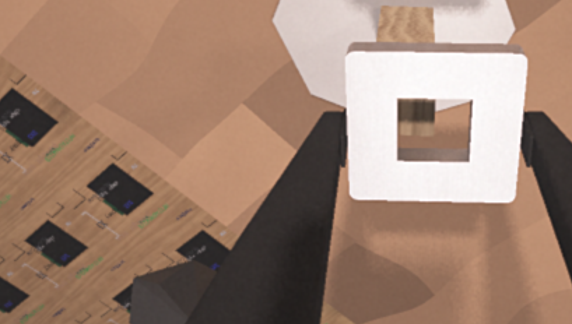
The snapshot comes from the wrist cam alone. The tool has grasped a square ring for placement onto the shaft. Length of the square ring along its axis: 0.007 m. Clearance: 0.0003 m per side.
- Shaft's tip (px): (402, 108)
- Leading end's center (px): (433, 117)
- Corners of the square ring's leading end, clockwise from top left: (347, 41), (523, 43), (510, 187), (352, 184)
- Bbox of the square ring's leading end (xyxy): [347, 41, 523, 187]
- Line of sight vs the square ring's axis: 32°
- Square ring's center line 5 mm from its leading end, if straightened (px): (433, 127)
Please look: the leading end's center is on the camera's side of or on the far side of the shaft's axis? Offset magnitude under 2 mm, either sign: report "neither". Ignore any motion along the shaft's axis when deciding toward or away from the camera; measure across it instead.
Camera's side
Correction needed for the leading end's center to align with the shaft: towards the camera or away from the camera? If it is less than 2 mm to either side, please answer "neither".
Away
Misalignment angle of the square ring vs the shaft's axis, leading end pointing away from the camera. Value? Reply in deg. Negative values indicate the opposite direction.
3
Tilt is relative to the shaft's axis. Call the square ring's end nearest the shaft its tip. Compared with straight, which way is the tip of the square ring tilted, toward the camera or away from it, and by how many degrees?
Away from the camera, 3°
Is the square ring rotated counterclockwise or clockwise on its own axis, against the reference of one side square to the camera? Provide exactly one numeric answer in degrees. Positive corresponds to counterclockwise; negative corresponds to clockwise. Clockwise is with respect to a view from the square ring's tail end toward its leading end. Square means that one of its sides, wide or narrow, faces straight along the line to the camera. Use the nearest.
-4
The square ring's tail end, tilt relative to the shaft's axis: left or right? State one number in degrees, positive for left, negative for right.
-1
